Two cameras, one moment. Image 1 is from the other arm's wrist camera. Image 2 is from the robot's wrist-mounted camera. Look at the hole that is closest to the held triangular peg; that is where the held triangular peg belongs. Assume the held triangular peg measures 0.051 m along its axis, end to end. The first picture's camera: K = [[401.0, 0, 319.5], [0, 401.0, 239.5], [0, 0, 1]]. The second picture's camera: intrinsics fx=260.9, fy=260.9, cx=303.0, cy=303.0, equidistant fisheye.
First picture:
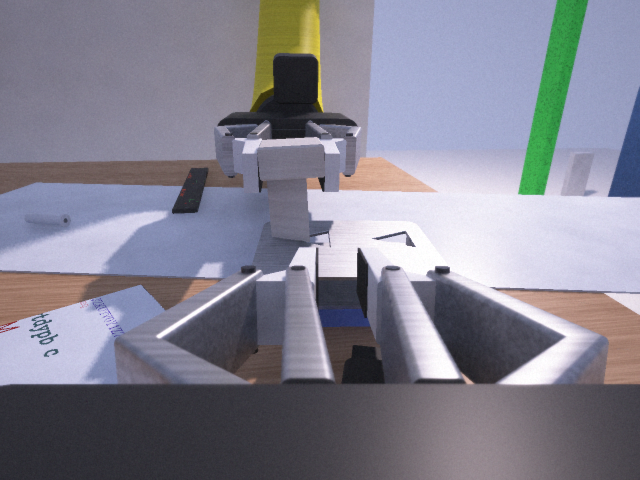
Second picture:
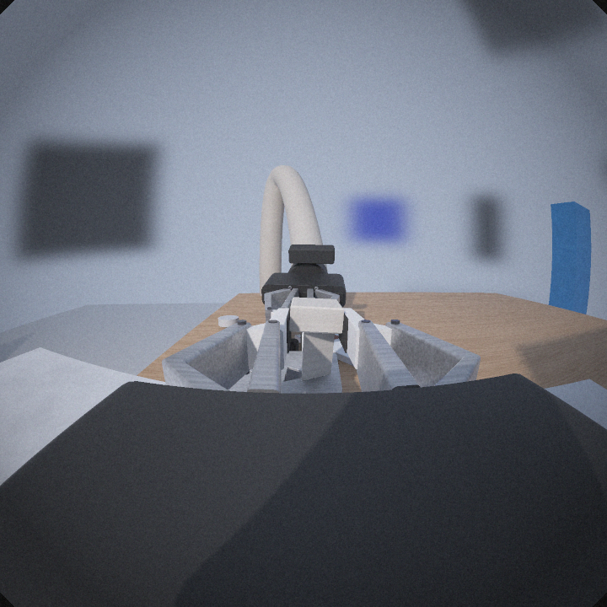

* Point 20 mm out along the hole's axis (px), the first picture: (316, 203)
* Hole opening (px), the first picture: (316, 238)
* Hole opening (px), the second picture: (296, 373)
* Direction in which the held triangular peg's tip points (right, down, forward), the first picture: [0.04, 0.93, 0.36]
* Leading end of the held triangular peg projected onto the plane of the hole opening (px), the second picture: (311, 375)
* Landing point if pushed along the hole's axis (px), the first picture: (296, 237)
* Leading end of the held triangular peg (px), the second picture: (311, 374)

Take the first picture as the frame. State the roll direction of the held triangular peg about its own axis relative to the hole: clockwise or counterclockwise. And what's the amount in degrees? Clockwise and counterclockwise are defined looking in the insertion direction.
3° counterclockwise
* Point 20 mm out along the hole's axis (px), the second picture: (295, 347)
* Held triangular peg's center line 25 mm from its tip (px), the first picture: (293, 191)
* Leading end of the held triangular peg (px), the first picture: (296, 235)

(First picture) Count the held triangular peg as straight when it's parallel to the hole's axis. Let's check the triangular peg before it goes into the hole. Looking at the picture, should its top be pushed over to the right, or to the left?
Right

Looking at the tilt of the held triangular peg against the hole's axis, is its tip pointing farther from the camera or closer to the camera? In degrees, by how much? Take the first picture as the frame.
1° closer
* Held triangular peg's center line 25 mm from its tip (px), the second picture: (313, 340)
